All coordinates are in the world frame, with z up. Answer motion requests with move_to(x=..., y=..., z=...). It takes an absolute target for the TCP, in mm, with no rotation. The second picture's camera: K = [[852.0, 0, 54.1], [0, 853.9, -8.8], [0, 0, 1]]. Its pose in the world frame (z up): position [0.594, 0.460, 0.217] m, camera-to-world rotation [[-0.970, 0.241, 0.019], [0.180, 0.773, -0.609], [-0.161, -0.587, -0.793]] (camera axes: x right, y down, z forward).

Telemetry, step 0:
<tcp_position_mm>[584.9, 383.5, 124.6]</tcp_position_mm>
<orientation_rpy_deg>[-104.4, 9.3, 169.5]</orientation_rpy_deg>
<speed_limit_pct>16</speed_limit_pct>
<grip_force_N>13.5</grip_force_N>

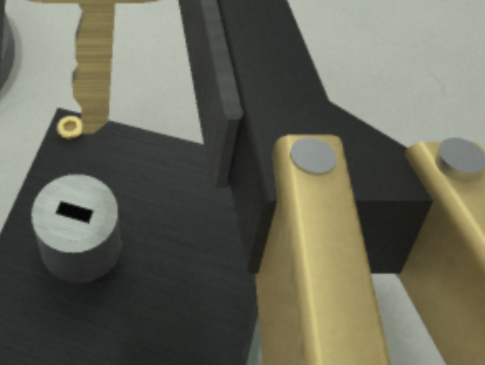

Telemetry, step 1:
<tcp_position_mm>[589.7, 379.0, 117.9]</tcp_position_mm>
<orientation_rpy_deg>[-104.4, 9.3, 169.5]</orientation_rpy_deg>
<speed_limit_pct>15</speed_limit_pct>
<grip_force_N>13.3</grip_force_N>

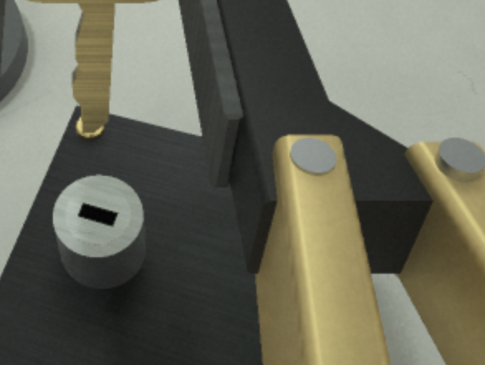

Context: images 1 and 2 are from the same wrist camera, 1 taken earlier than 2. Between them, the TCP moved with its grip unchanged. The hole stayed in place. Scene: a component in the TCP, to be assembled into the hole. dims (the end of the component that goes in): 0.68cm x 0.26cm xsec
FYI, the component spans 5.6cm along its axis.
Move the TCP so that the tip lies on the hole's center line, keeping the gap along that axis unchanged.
move_to(x=590.3, y=380.0, z=118.1)
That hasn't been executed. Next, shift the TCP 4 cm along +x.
move_to(x=629.7, y=379.0, z=117.9)
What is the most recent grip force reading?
13.3 N
